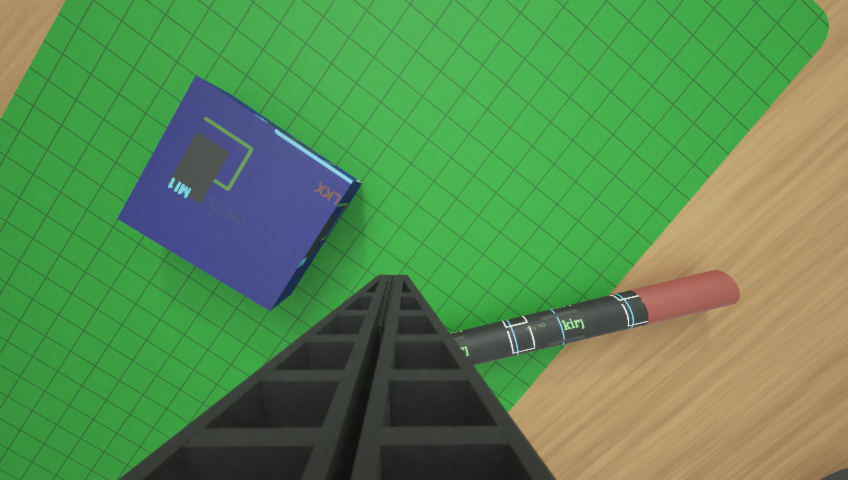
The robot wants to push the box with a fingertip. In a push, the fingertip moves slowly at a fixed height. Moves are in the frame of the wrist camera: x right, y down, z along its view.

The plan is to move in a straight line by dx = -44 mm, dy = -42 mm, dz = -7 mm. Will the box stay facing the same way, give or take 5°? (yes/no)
no

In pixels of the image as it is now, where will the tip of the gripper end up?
(280, 183)
